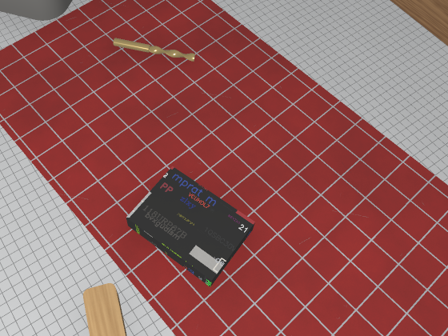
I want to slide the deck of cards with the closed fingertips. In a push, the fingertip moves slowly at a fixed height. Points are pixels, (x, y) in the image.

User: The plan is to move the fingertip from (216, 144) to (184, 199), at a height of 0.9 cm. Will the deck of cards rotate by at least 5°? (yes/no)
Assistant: yes
